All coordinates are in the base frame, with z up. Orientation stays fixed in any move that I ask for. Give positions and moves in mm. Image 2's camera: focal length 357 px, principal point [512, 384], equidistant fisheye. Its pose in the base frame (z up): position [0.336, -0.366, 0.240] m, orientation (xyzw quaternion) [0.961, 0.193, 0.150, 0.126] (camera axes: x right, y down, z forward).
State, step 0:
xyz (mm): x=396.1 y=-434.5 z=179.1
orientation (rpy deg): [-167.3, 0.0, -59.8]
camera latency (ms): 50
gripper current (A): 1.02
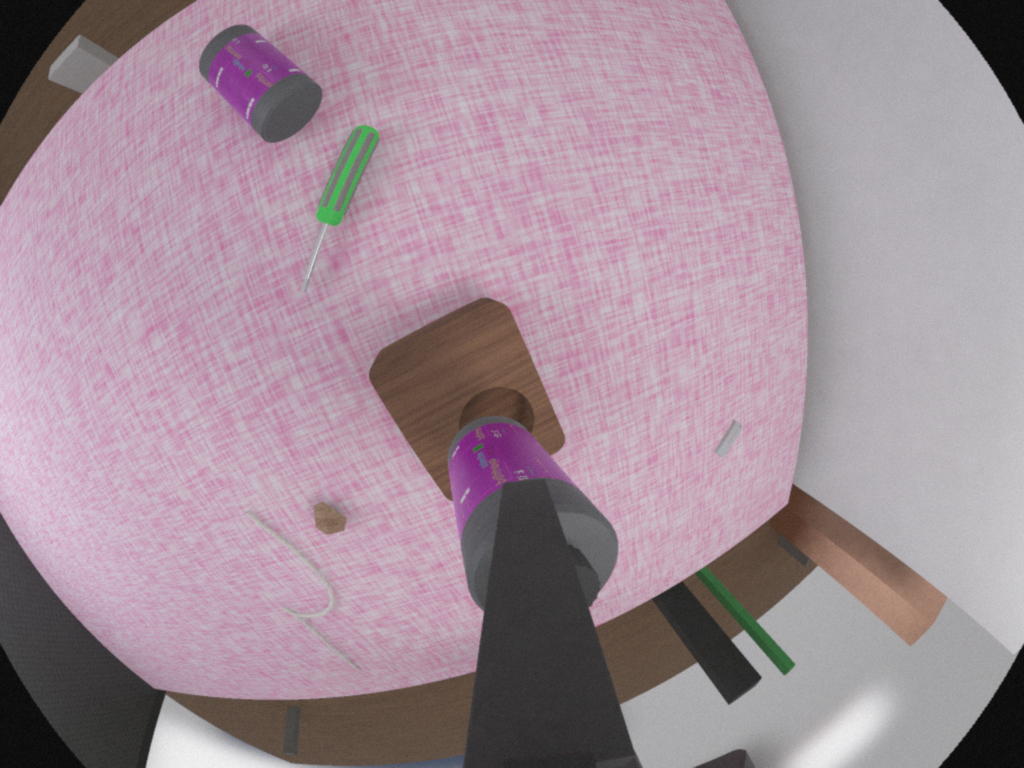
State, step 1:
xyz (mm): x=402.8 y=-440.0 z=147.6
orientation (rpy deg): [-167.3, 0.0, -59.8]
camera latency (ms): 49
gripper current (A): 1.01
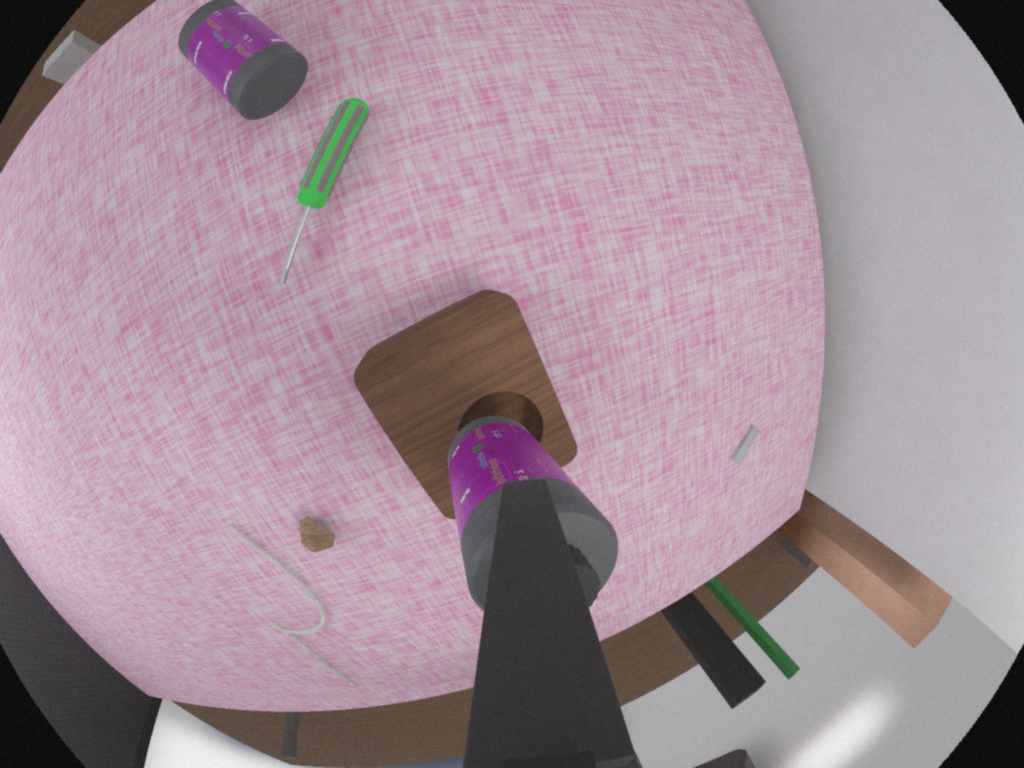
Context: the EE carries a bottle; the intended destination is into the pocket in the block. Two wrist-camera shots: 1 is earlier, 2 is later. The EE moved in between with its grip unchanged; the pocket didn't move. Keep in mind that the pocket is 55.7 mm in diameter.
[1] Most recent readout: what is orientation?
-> [-167.3, 0.0, -59.8]
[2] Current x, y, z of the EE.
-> x=402.8 y=-440.0 z=147.6
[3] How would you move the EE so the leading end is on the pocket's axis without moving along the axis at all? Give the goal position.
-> x=406.6 y=-427.4 z=147.6
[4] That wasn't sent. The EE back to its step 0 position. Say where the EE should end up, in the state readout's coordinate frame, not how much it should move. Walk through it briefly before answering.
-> Now at x=402.8 y=-440.0 z=147.6
Move by x=-6.7 y=5.5 z=31.5
x: 402.8 - 6.7 = 396.1
y: -440.0 + 5.5 = -434.5
z: 147.6 + 31.5 = 179.1
=> x=396.1 y=-434.5 z=179.1
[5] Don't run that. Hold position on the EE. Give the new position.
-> x=402.8 y=-440.0 z=147.6
